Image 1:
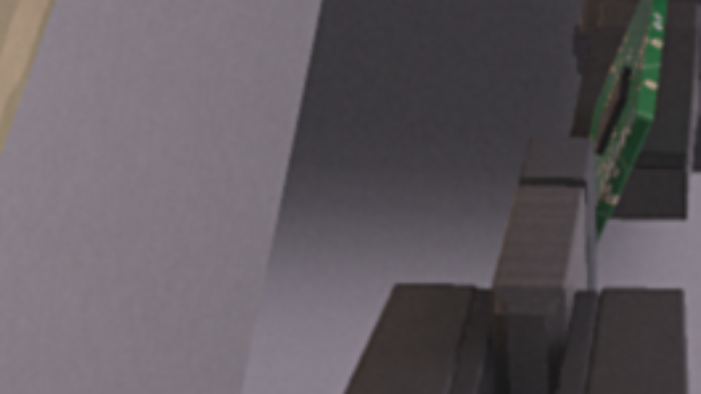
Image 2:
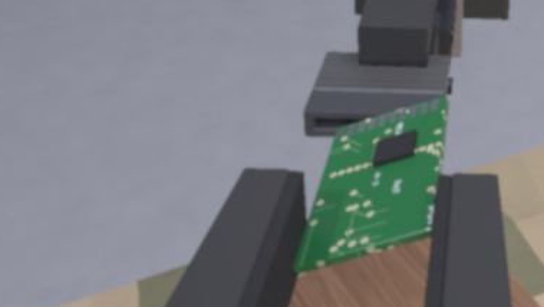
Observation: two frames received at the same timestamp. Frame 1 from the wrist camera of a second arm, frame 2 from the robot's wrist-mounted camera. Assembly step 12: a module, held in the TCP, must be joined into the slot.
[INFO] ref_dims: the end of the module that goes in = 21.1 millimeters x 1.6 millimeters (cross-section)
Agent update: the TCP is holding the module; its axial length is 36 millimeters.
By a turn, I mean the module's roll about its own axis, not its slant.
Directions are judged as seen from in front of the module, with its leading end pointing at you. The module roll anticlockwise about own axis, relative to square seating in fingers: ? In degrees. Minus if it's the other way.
-21

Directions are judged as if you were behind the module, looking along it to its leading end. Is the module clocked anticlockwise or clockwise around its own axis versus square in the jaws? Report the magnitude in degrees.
21° anticlockwise

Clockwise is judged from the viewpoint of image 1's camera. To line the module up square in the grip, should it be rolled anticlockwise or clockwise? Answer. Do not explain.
Anticlockwise
